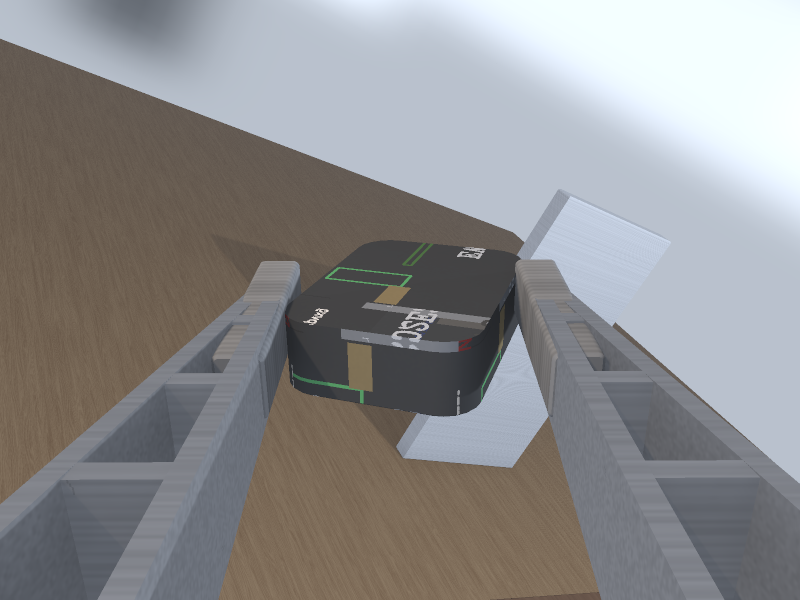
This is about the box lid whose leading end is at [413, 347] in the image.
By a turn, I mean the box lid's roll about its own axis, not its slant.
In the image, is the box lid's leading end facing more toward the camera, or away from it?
away
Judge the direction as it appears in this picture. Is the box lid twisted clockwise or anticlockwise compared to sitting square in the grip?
clockwise
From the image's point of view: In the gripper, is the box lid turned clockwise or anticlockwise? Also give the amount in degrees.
19 degrees clockwise
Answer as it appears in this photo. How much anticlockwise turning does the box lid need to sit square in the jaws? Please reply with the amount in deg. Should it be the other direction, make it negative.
+19
